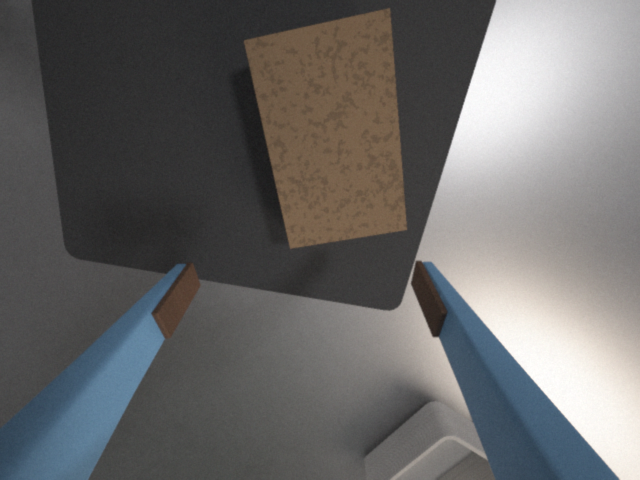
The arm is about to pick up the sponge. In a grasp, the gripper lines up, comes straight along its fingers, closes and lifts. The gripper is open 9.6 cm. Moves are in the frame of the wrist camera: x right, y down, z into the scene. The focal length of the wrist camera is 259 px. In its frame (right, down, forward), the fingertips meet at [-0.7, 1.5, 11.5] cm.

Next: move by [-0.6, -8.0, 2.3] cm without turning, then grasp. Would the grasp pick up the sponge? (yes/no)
no
